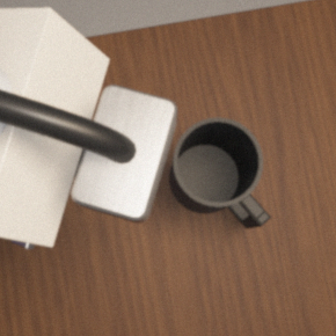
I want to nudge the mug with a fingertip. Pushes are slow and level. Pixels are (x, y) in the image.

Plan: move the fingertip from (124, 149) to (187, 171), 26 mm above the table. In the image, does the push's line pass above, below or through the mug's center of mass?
Through it

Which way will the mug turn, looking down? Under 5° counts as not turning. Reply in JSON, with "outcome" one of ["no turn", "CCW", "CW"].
{"outcome": "no turn"}
